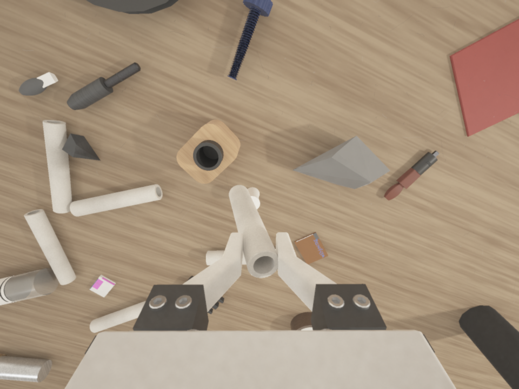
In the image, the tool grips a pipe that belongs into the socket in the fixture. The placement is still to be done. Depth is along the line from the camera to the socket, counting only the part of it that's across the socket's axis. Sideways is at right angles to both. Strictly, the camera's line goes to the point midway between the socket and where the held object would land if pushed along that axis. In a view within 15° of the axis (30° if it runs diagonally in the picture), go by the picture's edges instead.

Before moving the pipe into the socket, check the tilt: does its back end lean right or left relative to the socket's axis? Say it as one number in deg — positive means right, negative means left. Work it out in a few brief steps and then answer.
Tip at (238, 194)
50 mm back along its center line: (251, 229)
If it were straight, that would be at (231, 230)
The difference has a component of 17.1 px right
At about 1.83 px/mm, that's 17.1 / 1.83 = 9.3 mm
Its back end leans asin(9.3 / 50) = 11° that way, so its tip points left
=> 11
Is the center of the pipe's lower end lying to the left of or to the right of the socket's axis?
right
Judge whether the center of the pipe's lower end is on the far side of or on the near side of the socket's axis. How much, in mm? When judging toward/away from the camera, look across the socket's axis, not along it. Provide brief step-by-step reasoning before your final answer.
Tip at (238, 194), socket at (207, 157)
Gap along the axis ≈ 12.0 mm
Pushed straight in, it lands at (240, 188)
Its miss has a component of 16.1 px to the far side
Scale that way ≈ 1.26 px/mm
Offset = 16.1 / 1.26 = 12.8 mm
=> 12.8 mm to the far side
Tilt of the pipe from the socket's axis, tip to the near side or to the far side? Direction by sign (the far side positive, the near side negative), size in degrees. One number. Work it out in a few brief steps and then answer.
Tip at (238, 194)
50 mm back along its center line: (251, 229)
If it were straight, that would be at (231, 230)
The difference has a component of 7.3 px to the near side
At about 1.63 px/mm, that's 7.3 / 1.63 = 4.5 mm
Its back end leans asin(4.5 / 50) = 5° that way, so its tip points to the far side
=> 5
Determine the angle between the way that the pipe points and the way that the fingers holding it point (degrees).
13
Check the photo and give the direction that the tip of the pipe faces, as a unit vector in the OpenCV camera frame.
[-0.21, -0.38, 0.90]
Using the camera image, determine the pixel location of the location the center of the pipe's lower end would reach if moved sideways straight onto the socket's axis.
(204, 161)
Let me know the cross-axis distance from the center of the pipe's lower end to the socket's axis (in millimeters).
33.6
